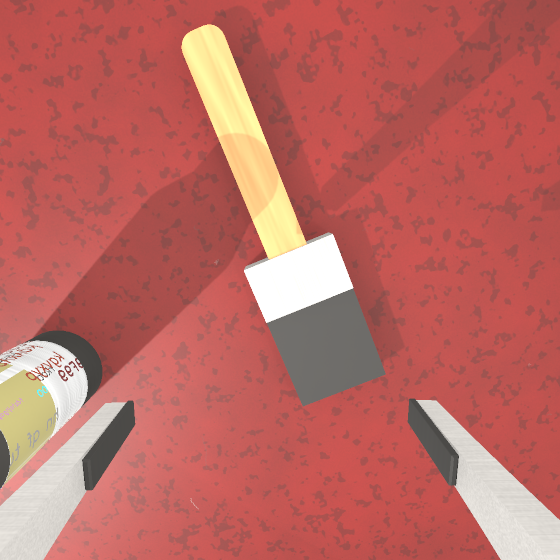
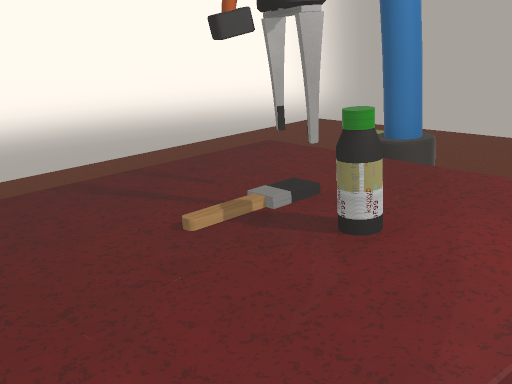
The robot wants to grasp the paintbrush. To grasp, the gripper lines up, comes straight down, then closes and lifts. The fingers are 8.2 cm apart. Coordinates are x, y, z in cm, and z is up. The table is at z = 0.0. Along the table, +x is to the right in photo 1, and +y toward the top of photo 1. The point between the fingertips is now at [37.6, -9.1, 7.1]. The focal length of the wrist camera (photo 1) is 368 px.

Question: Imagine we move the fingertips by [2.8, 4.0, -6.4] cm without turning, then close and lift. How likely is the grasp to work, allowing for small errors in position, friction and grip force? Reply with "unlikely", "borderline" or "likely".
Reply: likely

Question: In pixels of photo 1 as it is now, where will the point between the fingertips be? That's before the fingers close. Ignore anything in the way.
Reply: [334, 255]

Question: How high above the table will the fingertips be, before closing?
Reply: 0.8 cm
